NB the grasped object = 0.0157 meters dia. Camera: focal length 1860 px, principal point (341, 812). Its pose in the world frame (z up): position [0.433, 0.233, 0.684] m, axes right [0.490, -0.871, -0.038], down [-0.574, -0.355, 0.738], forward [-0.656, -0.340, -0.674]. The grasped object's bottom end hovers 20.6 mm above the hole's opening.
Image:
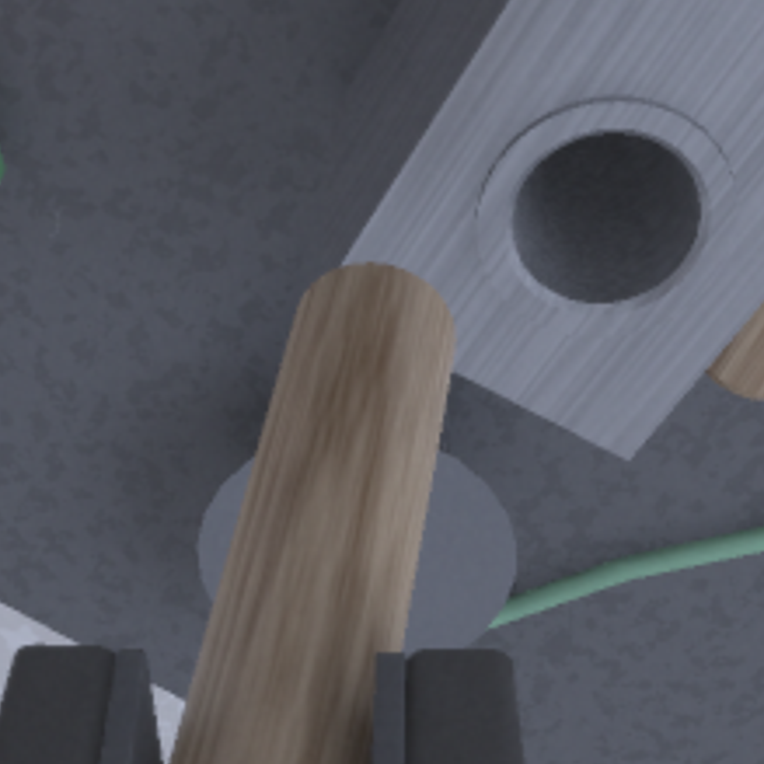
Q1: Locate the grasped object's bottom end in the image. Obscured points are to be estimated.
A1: (377, 325)
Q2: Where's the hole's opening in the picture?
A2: (606, 226)
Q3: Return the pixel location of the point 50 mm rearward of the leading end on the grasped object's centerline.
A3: (294, 682)
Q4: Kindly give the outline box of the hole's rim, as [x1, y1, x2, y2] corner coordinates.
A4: [512, 138, 701, 307]
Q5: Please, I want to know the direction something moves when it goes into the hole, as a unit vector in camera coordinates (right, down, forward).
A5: [0.04, -0.74, 0.67]
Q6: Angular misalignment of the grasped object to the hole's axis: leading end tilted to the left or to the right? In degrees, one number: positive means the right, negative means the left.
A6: 6.0
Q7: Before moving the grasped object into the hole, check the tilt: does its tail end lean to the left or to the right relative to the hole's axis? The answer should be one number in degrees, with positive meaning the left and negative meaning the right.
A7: 6.0
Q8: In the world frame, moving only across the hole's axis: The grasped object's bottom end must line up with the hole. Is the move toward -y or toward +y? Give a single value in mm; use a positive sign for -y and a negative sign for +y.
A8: 20.8
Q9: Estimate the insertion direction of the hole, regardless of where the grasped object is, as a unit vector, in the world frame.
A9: [0.00, 0.00, -1.00]
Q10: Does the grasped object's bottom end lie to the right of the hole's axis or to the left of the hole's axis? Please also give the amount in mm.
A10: Left, 23.2 mm
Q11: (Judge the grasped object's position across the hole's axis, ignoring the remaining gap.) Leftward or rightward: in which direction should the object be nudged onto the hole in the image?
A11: Rightward
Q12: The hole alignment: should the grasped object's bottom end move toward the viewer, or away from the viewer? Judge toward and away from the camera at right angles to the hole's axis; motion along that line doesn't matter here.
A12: Away
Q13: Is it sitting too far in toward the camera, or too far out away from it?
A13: Too far in toward the camera
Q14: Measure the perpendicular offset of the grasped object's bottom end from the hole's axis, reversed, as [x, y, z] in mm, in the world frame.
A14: [10.7, -20.8, 0.0]
